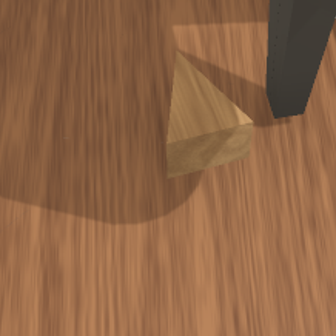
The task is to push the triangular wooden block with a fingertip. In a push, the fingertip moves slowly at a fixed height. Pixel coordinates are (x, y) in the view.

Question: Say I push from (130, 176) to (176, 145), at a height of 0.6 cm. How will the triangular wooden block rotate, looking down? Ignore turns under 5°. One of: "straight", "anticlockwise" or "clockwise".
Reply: anticlockwise
